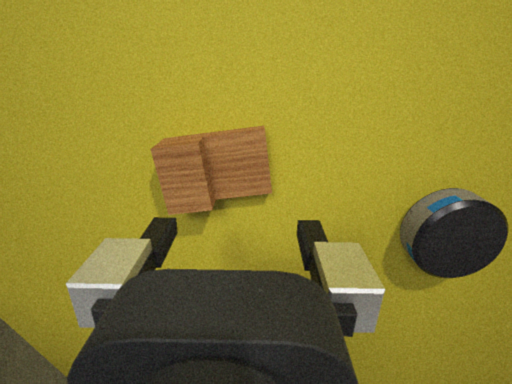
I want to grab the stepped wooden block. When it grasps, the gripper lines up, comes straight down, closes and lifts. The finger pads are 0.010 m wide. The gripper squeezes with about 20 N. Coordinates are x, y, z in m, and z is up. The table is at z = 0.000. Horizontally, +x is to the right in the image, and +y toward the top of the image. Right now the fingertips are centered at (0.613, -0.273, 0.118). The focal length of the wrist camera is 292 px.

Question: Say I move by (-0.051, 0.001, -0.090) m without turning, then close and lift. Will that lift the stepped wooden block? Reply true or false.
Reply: true

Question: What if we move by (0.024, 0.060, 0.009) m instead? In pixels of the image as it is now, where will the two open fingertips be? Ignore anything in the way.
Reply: (211, 117) and (361, 120)

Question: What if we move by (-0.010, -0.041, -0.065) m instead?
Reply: (191, 228) and (272, 229)

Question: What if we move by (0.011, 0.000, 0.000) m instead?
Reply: (197, 225) and (317, 227)

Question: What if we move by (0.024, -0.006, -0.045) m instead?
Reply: (228, 200) and (322, 202)

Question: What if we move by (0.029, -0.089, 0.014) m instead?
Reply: (231, 357) and (336, 359)

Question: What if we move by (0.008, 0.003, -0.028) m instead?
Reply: (200, 199) and (305, 201)

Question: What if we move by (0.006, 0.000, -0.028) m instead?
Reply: (198, 203) and (301, 205)

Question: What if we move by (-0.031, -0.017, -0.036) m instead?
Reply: (148, 220) and (244, 221)
